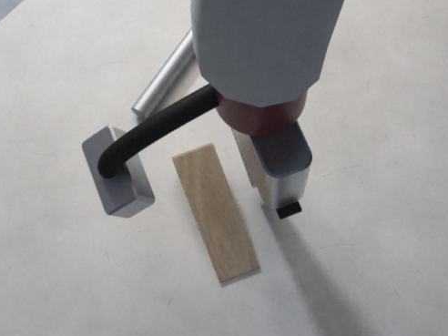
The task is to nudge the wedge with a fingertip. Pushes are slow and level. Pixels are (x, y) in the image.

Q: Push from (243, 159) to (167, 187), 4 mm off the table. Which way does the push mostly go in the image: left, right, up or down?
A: left

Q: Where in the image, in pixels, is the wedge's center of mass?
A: (210, 199)

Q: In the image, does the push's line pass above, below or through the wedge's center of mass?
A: Above it

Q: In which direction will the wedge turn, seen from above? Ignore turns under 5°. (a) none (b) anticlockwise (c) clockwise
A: b
